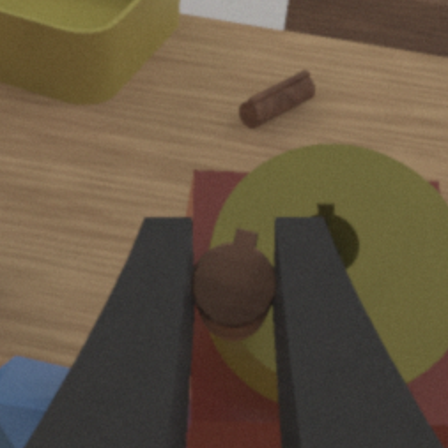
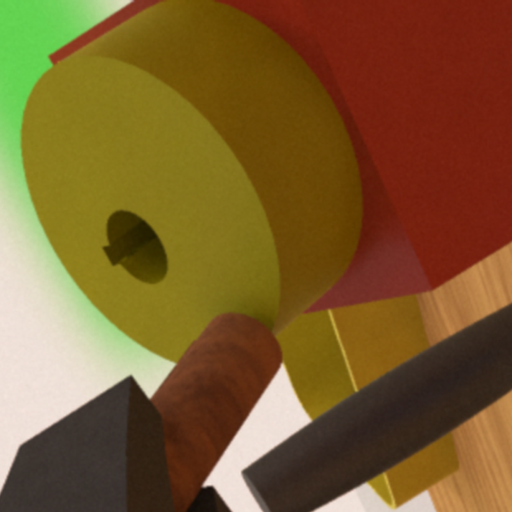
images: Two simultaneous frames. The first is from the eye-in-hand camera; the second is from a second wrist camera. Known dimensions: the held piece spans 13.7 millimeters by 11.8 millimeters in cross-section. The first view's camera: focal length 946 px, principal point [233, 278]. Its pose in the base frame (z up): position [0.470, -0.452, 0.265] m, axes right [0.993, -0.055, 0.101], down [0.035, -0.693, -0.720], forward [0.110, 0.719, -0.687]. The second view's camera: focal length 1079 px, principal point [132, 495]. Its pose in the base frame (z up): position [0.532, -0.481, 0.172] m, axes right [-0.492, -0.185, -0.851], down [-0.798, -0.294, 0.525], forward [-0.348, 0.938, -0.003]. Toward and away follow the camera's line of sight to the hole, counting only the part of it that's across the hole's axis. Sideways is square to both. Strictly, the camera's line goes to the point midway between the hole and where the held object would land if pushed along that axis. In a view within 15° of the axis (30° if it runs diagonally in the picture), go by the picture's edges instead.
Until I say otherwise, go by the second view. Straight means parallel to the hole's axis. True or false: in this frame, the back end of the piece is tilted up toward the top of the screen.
False
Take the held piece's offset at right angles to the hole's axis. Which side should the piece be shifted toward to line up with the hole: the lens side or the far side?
the far side
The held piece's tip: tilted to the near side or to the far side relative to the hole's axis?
far side
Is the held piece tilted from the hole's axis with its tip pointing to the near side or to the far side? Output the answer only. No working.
far side
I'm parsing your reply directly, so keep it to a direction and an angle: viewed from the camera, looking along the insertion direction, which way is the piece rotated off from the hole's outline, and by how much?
clockwise 14°
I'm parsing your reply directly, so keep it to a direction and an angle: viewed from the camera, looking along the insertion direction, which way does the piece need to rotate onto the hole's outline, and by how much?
counterclockwise 14°
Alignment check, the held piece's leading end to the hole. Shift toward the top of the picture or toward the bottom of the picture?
up
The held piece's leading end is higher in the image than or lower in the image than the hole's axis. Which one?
lower
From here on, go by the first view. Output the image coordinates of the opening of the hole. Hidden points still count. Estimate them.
[327, 243]
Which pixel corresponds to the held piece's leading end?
[233, 307]
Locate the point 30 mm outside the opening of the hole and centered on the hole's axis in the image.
[368, 175]
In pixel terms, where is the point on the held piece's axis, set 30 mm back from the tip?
[233, 290]
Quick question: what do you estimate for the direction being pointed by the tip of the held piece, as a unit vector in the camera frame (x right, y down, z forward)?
[0.00, 0.12, 0.99]
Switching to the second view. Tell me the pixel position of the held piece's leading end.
[244, 345]
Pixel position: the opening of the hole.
[136, 247]
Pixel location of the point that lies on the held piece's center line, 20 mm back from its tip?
[179, 438]
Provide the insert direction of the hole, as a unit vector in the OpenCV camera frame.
[0.67, -0.60, 0.44]
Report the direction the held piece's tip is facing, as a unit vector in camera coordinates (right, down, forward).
[0.48, -0.68, 0.56]
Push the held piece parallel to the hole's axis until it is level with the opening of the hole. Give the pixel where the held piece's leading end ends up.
[250, 340]
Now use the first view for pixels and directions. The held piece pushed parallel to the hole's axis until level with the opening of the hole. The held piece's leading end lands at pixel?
[232, 309]
